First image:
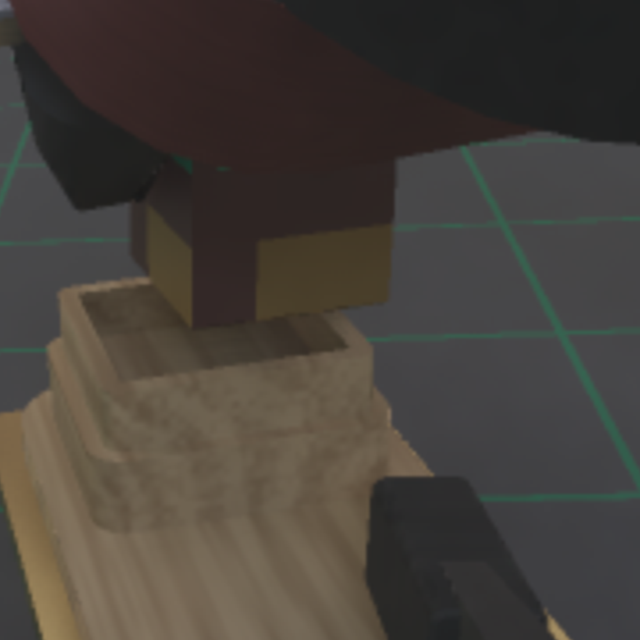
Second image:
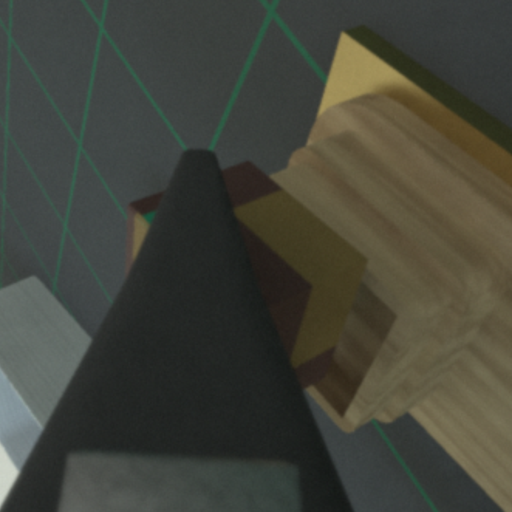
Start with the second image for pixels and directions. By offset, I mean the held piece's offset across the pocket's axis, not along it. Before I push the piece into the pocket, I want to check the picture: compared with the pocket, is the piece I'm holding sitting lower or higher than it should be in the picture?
higher
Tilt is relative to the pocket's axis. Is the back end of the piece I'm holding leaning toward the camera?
Yes.
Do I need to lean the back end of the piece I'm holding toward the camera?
No.
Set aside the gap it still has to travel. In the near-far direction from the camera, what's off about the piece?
It's too near the camera.
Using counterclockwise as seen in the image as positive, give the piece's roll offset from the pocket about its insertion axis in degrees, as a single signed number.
4.3
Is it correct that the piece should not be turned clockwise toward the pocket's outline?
No
